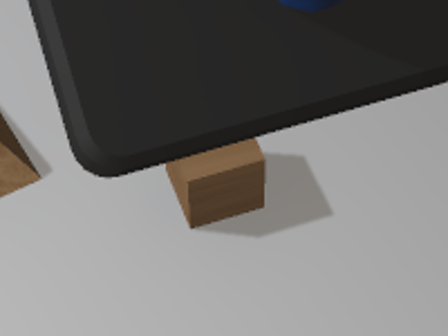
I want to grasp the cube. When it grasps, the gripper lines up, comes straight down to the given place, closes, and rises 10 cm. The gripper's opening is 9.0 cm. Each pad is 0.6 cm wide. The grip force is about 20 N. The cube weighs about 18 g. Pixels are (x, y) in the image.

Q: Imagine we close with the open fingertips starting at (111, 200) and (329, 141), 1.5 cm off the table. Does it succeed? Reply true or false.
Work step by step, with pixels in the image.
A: Way in: clear.
The fingers overlap it by 1.6 cm from their tips.
Width at the pads: 3.0 cm
Once gripped, the pads press on it head-on.
Weight: about 18 g
Center of mass: (213, 165), 0.3 cm horizontally from the middle of where it's gripped
The pads can hold that.
Answer: true
